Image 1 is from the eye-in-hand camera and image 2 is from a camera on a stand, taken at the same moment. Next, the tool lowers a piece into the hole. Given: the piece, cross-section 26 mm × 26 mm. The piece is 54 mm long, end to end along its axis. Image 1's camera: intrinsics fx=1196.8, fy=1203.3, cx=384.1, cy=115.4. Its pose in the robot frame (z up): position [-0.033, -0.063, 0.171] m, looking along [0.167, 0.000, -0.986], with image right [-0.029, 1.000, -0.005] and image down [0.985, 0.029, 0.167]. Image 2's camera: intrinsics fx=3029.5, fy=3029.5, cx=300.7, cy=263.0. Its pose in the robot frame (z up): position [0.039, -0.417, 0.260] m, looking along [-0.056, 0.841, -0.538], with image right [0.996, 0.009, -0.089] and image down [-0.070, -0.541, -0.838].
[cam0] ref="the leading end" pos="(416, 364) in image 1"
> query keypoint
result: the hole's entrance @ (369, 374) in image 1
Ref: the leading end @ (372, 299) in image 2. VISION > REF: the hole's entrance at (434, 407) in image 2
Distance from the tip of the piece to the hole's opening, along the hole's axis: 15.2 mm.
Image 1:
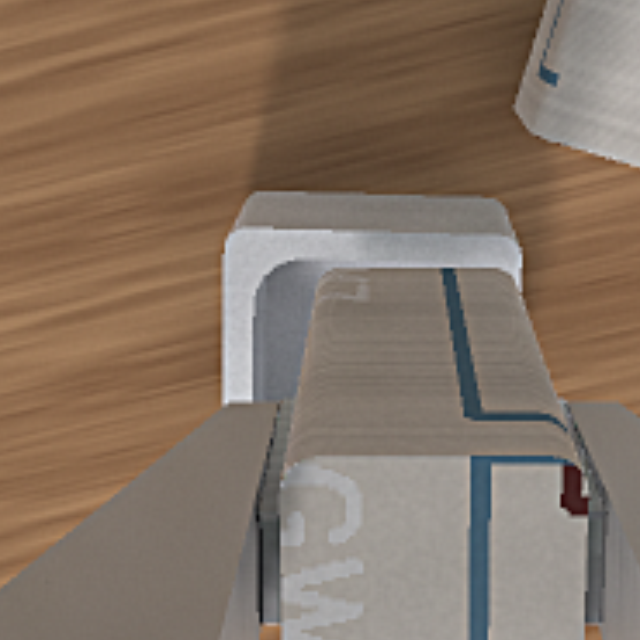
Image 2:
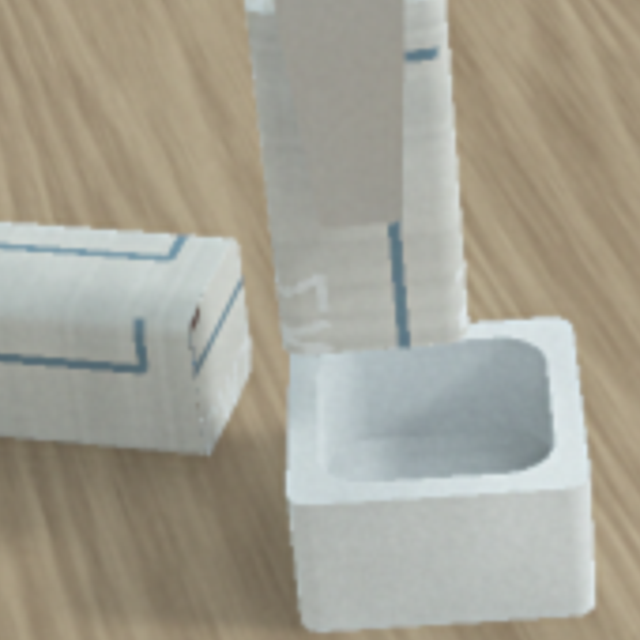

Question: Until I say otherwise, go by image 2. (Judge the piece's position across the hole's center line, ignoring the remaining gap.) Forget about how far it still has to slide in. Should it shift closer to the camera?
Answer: Yes
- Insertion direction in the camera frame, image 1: [0.01, -0.17, 0.99]
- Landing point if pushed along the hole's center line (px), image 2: (380, 386)
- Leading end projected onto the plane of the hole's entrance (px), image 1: (414, 324)
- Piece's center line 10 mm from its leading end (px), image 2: (367, 239)
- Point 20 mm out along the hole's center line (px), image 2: (424, 291)
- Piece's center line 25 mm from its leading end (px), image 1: (422, 450)
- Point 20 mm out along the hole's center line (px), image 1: (366, 434)
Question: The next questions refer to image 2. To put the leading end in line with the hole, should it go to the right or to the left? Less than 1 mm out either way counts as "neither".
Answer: Right
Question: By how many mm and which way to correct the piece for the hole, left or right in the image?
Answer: 7.4 mm right
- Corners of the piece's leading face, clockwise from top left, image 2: (280, 258), (458, 243), (470, 342), (282, 358)
